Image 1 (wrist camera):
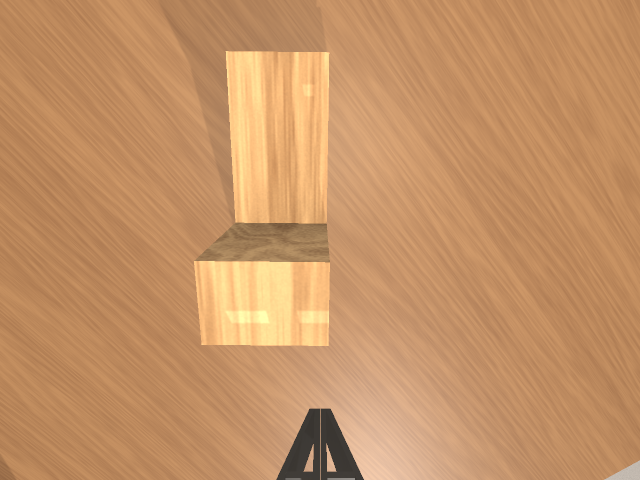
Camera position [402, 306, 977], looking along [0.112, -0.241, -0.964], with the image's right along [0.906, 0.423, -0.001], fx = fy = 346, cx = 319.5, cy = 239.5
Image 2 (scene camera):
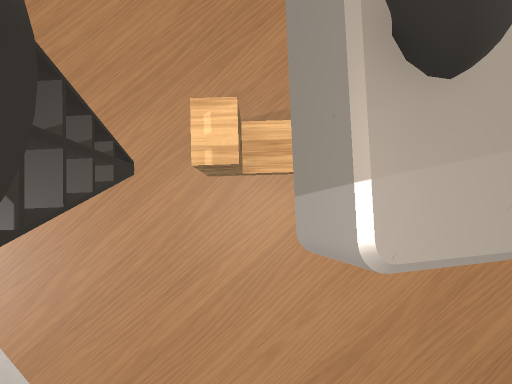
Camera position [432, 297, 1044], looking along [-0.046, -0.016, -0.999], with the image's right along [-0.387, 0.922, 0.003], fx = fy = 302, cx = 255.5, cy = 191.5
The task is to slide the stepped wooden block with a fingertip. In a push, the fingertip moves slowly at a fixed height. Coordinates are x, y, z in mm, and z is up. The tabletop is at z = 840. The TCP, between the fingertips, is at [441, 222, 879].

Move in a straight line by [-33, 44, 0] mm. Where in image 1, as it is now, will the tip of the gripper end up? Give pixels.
[282, 278]

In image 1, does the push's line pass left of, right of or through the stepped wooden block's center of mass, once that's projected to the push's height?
Through it

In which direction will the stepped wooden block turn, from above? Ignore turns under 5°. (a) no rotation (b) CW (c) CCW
a

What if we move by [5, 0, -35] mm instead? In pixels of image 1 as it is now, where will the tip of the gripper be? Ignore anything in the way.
[330, 366]

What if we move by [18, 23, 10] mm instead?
[403, 414]
